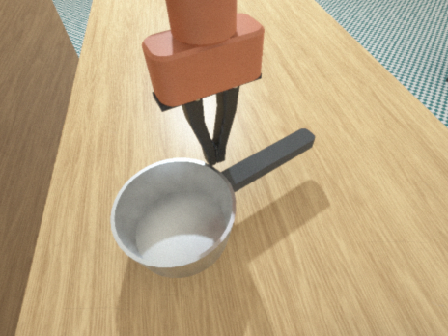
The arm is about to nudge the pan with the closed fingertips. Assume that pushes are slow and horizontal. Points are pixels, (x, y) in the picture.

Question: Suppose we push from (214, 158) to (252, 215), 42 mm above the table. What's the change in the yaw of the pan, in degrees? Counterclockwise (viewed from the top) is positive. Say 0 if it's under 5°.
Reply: -45
